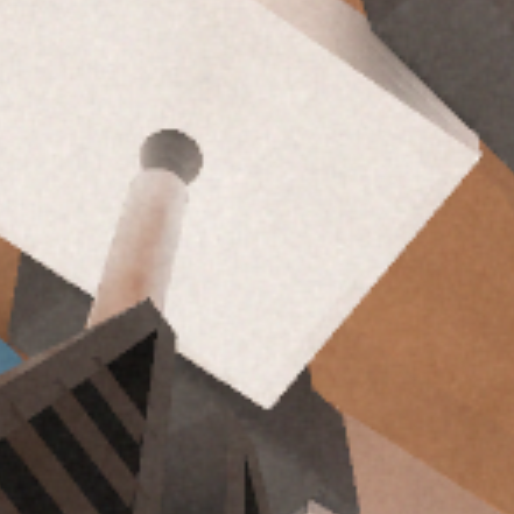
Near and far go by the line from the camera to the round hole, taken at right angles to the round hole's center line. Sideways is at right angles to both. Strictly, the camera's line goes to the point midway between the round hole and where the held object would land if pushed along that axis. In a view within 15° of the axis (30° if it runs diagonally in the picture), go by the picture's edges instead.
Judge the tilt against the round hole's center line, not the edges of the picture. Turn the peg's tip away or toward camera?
away
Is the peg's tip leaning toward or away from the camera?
It's leaning toward the camera.
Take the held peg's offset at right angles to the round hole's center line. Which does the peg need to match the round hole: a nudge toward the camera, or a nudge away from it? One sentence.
It needs a nudge away from the camera.
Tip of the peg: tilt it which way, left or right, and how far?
3.4° to the right
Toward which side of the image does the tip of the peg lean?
Left
